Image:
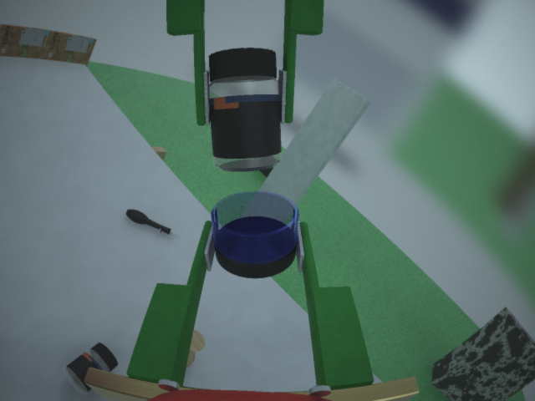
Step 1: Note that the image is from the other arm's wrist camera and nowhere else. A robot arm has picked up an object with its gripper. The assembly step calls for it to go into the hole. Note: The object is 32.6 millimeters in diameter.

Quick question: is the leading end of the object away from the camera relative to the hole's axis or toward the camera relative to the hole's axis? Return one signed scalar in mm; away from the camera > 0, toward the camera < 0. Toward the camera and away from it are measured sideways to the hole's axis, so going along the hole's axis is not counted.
19.8
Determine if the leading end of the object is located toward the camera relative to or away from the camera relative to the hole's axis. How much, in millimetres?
away, 19.8 mm
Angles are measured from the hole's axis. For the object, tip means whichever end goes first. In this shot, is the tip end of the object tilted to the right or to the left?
It's tilted to the right.
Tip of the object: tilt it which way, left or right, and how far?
2° to the left
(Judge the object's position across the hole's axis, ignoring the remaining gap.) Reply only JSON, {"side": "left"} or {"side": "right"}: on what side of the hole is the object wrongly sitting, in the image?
{"side": "left"}
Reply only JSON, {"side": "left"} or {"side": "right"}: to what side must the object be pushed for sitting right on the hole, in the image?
{"side": "right"}
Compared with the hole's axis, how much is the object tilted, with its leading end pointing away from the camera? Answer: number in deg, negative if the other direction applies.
-9
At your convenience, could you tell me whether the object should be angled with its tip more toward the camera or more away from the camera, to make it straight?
Away
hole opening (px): (254, 210)
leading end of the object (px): (247, 164)
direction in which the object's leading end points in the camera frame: [0.04, 0.94, 0.33]
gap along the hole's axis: 13.9 mm
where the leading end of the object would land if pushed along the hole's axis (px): (248, 190)
